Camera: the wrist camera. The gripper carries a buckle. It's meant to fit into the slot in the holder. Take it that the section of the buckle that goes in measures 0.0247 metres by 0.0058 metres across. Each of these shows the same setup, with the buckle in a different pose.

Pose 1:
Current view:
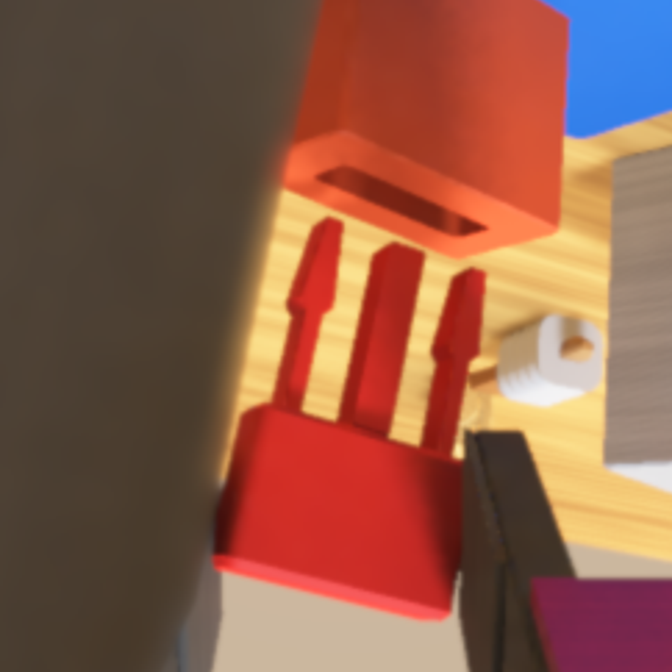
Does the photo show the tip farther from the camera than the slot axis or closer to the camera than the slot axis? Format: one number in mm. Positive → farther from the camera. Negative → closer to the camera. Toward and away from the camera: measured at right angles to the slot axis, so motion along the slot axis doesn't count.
0

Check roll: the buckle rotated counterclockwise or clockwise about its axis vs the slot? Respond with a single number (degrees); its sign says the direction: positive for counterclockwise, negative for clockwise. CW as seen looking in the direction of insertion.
18

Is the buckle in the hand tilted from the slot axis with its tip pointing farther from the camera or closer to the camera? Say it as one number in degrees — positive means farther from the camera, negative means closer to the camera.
1

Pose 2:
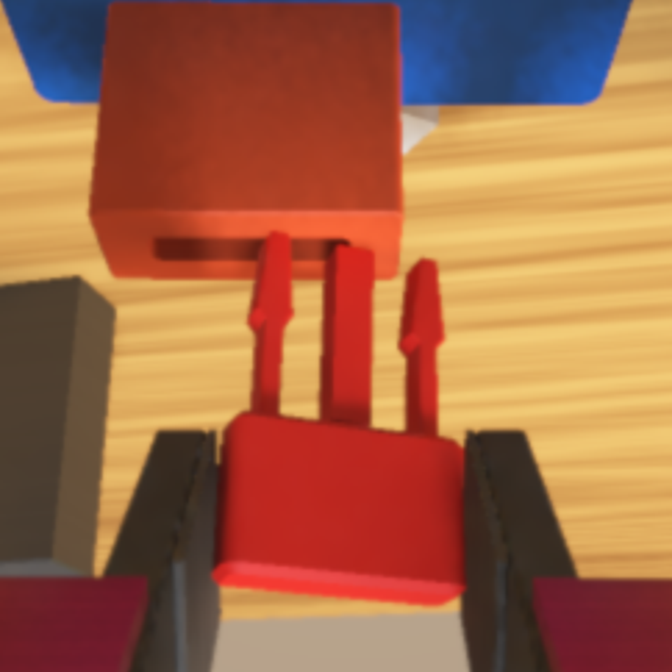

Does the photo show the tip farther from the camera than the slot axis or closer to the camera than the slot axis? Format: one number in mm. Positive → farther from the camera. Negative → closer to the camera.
0

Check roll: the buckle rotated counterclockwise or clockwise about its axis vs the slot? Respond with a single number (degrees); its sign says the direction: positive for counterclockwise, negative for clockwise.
-18

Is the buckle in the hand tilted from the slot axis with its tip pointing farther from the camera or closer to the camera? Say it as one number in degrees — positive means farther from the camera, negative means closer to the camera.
1

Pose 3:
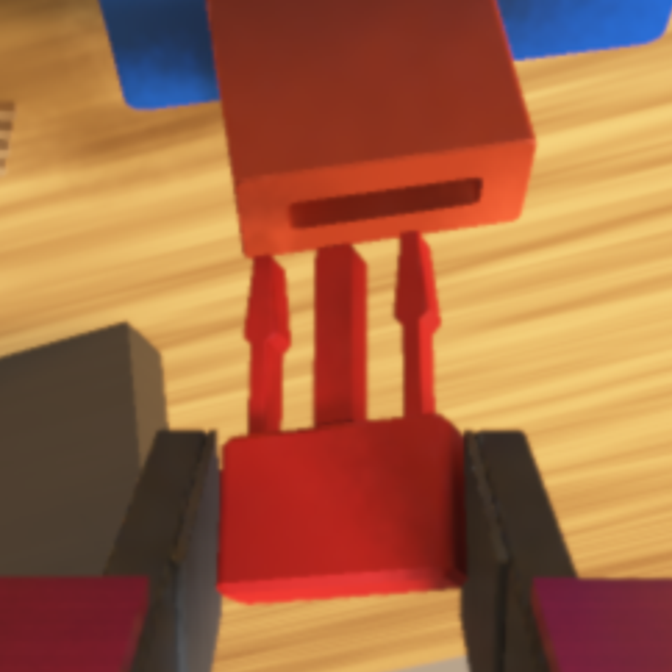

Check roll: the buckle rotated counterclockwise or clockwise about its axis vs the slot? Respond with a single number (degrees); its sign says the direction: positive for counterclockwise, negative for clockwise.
21

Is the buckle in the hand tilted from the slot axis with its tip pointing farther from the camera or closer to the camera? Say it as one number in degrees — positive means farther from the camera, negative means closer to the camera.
-3
